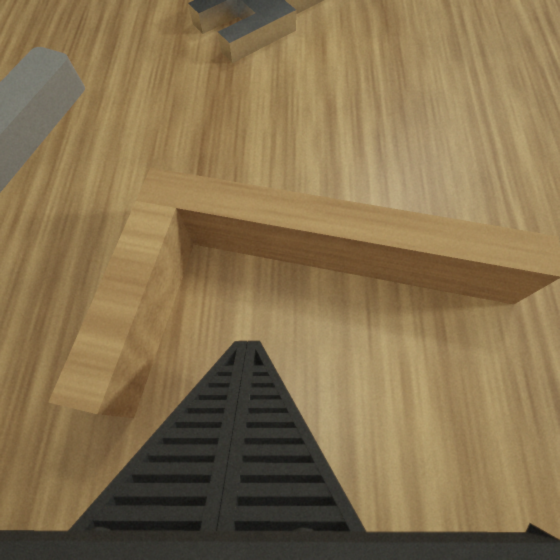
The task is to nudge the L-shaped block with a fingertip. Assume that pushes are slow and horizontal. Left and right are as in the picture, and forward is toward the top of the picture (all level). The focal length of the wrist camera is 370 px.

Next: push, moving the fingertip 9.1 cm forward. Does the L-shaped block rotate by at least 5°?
Yes

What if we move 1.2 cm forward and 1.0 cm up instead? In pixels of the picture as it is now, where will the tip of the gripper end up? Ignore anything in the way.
[246, 320]

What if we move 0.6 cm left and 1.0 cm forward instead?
[234, 332]

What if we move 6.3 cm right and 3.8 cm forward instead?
[401, 267]
